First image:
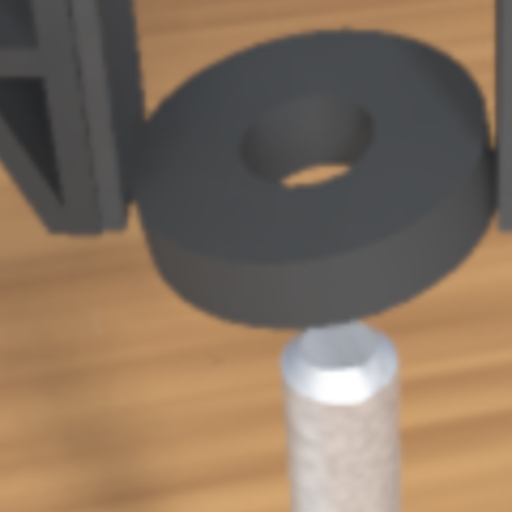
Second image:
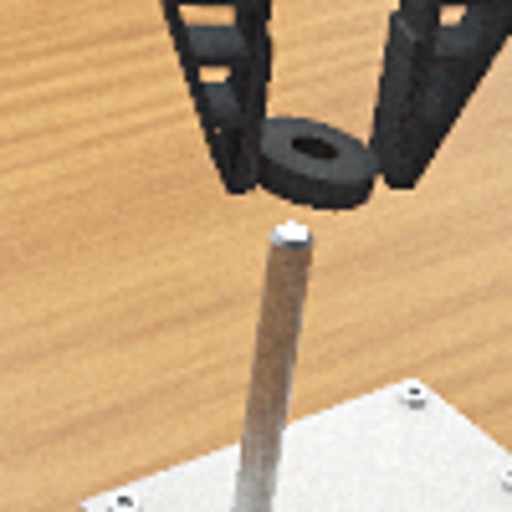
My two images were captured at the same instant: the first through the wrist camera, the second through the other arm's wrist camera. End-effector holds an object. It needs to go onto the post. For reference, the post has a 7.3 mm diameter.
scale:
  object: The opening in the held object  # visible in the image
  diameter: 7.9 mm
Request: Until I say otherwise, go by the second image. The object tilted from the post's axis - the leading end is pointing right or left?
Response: Left
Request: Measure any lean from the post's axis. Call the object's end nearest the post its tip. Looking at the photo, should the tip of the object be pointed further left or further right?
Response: It should be pointed further right.
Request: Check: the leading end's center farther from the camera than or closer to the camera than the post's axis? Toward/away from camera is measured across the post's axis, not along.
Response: Closer
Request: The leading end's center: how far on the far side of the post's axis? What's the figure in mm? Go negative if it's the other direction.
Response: -1
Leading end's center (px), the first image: (324,208)
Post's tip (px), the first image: (338,345)
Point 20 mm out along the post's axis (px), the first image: (325,84)
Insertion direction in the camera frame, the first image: [0.00, 0.75, 0.66]
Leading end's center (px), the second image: (306,177)
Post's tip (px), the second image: (293,231)
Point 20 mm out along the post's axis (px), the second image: (309,120)
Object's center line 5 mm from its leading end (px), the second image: (314,149)
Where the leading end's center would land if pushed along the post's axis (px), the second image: (297,234)
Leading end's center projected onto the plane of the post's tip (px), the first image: (330,336)
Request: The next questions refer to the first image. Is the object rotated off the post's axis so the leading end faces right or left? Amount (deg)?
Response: Right, 8°
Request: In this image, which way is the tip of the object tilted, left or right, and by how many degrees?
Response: Right, 8 degrees
